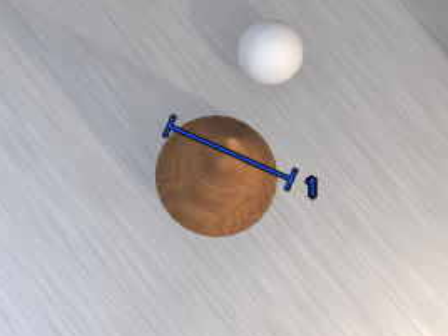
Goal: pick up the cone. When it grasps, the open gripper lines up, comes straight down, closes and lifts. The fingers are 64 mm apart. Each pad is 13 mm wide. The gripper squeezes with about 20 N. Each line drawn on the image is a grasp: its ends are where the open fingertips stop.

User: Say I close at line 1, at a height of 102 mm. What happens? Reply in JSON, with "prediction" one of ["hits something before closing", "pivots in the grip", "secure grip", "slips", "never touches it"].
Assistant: {"prediction": "secure grip"}
